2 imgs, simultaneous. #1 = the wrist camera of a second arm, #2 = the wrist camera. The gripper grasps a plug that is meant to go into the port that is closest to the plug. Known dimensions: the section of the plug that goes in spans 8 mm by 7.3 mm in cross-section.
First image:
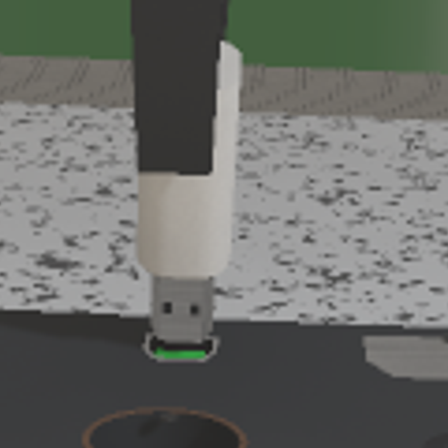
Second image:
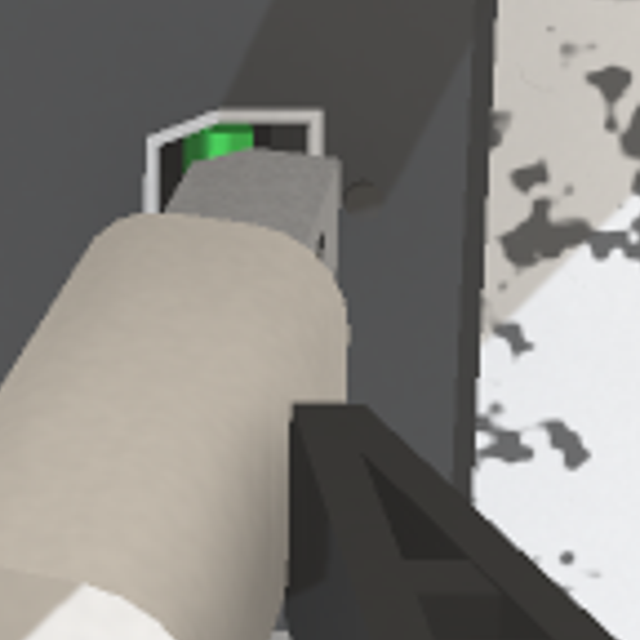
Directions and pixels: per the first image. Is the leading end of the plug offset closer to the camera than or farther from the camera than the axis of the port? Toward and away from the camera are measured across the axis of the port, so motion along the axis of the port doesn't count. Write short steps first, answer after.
The first image: leading end at [181, 325], port at [180, 348]
The second image: leading end at [264, 223], port at [232, 199]
Let g be the gap along the axis, d the offset away from the first image's camera, and s the offset to the right in the first image
s ≈ 0.1 mm
In the first image it looks 3.0 mm out along the axis: 0.93 g + 0.36 d = 3.0
In the second image it looks 1.1 mm across the axis (right is positive): 0.97 d - 0.26 s = 1.1
Solving: g = 2.8 mm, d = 1.2 mm
=> Farther

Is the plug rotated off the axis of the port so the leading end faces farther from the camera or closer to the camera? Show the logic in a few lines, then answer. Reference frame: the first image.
If it were straight, the plug would be seen about 70° from end-on
It's seen about 50° from end-on
Its rear end leans 70 - 50 = 20° closer to the camera, so its leading end points farther from the camera
=> Farther

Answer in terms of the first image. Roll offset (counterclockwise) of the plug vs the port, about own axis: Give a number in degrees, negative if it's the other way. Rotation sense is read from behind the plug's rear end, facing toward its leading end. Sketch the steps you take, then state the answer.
Across its leading end, its midline runs from [151, 322] to [212, 327]
Matched to the port, that would run from [151, 322] to [212, 327]
So it's rolled about 0°
=> 0
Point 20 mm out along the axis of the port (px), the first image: [183, 200]
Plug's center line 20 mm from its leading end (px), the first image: [185, 200]
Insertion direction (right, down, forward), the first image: [-0.06, 0.97, 0.22]
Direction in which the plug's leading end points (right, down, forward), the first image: [-0.11, 0.84, 0.53]
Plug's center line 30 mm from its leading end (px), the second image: [106, 562]
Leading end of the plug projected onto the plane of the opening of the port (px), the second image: [256, 200]
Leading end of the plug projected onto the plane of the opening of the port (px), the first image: [181, 344]
